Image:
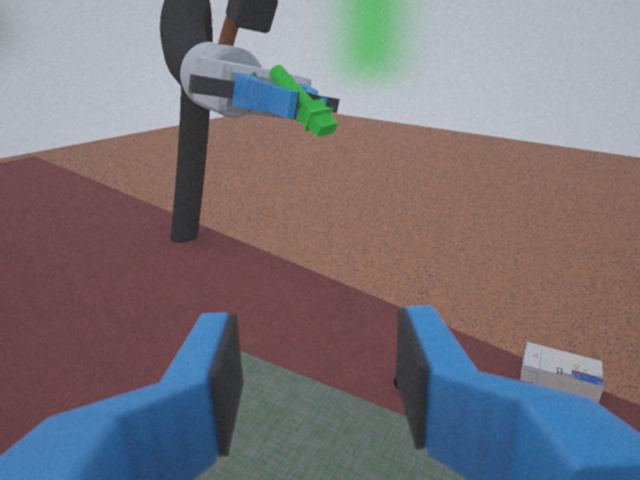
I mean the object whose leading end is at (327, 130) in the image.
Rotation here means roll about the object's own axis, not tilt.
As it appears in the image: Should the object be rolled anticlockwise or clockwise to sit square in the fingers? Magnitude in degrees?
clockwise, 10°

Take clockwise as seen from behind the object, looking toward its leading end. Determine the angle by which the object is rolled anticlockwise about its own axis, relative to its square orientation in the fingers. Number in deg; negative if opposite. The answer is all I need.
-10
